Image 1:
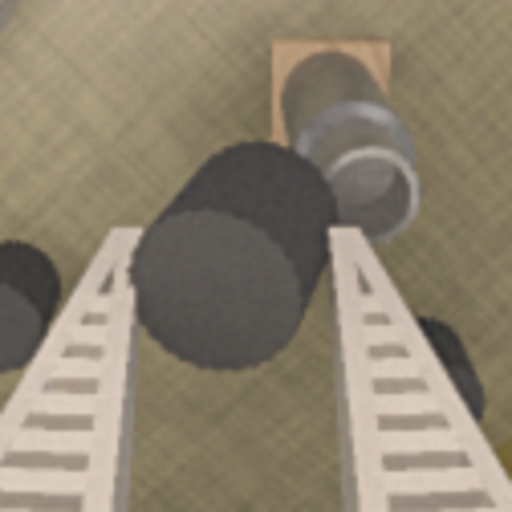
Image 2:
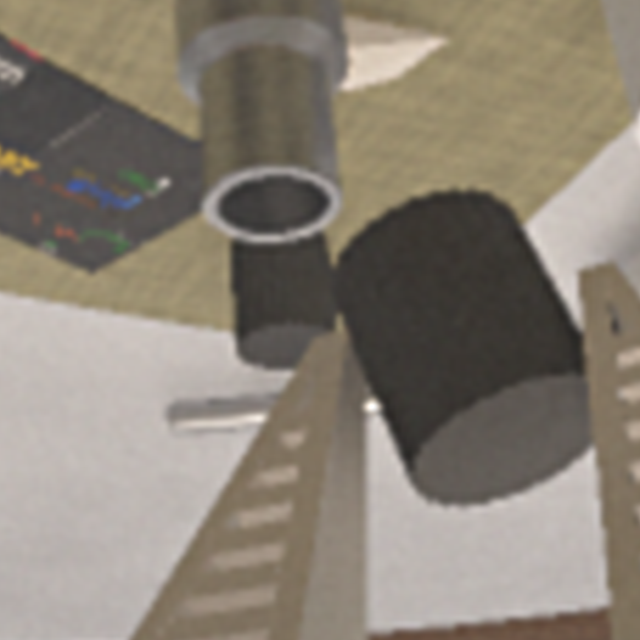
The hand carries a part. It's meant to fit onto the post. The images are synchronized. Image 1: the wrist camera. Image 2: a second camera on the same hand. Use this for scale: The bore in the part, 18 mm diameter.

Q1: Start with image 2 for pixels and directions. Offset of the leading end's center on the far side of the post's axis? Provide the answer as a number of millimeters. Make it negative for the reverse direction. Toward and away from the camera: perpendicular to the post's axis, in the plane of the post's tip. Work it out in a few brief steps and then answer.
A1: Image 2: leading end at (425, 259), post at (273, 206)
Image 1: leading end at (263, 213), post at (368, 197)
Let g be the gap along the axis, d the offset away from image 2's camera, and s the offset to the right in image 2
s ≈ 16.5 mm
In image 2 it looks 7.2 mm out along the axis: 0.85 g + 0.53 d - 0.03 s = 7.2
In image 1 it looks -3.4 mm out along the axis: 0.34 g - 0.74 d - 0.58 s = -3.4
Solving: g = 11.1 mm, d = -3.2 mm
Answer: -3.2

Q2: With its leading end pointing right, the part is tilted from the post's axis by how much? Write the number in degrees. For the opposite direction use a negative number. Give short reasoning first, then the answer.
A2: Leading end at (425, 259)
20 mm back along its center line: (494, 400)
If it were straight, that would be at (450, 423)
The difference has a component of 45.2 px right
At about 9.72 px/mm, that's 45.2 / 9.72 = 4.7 mm
Its back end leans asin(4.7 / 20) = 14° that way, so its leading end points left
Answer: -14

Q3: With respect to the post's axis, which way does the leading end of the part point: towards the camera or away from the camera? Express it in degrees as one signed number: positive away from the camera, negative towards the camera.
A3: 9

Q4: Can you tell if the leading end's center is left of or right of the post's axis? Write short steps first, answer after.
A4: Leading end at (425, 259), post at (273, 206)
Gap along the axis ≈ 11.2 mm
Pushed straight on, it lands at (413, 176)
Its miss has a component of 142.7 px right
Scale that way ≈ 8.64 px/mm
Offset = 142.7 / 8.64 = 16.5 mm
Answer: Right
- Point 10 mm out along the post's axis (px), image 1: (376, 219)
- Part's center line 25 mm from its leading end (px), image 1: (214, 291)
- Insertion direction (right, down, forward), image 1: [0.00, -0.21, 0.98]
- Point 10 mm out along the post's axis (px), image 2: (279, 280)
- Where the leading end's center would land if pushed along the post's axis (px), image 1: (261, 189)

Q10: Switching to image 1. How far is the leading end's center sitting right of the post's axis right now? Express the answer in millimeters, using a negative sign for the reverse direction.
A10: -15.9
